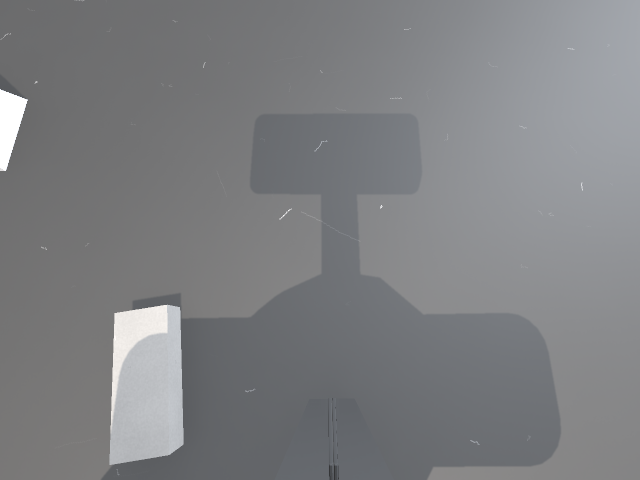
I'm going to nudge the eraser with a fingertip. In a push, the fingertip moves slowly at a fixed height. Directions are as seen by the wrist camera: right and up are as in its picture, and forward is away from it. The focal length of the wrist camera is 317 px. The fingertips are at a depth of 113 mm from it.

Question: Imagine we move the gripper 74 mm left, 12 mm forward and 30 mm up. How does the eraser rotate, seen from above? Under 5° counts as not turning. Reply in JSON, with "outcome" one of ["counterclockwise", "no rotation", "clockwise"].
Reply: {"outcome": "counterclockwise"}

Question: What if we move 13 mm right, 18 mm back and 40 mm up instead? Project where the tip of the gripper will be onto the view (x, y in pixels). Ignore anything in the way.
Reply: [378, 303]
